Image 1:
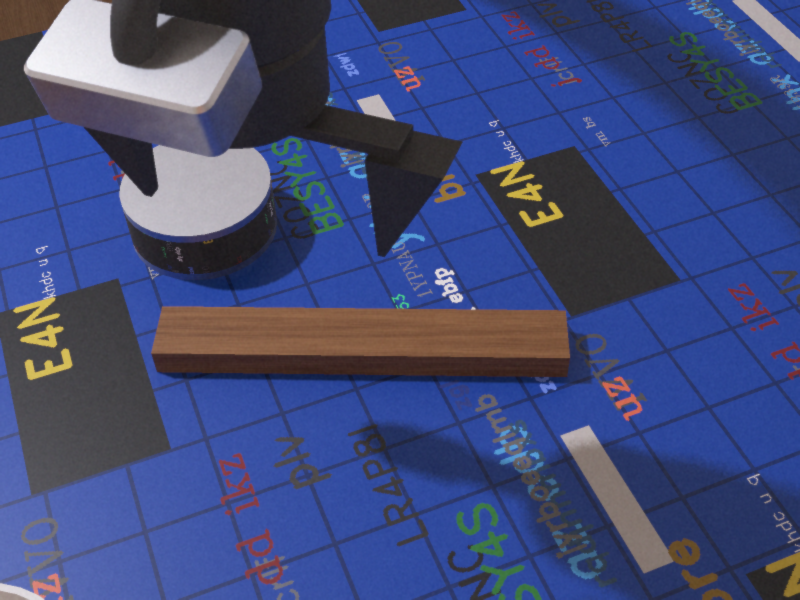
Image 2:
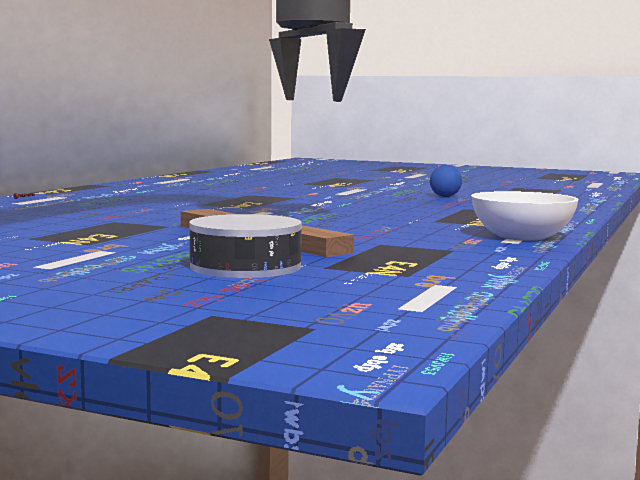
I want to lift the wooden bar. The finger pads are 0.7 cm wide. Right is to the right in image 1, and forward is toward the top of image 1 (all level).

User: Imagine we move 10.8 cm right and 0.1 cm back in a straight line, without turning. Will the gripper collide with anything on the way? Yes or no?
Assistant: No
